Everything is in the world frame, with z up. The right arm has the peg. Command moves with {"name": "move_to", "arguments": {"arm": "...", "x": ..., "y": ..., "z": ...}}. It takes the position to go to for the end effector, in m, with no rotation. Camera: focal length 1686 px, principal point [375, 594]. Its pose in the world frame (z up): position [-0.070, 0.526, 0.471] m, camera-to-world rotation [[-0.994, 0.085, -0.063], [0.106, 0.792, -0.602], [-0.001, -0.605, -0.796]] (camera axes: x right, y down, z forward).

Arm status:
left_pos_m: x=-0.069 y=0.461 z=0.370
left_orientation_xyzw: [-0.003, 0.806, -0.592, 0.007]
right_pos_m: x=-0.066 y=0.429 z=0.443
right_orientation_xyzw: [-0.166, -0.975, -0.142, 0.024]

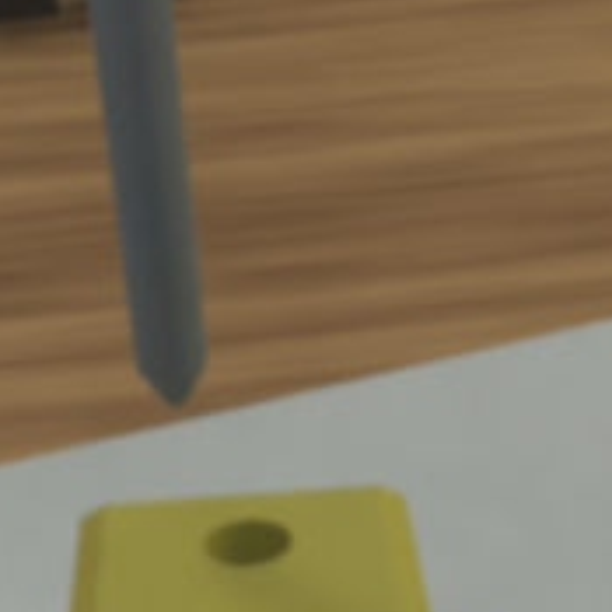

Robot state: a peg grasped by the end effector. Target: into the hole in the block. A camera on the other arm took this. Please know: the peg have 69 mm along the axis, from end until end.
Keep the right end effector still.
{"name": "move_to", "arguments": {"arm": "right", "x": -0.066, "y": 0.429, "z": 0.443}}
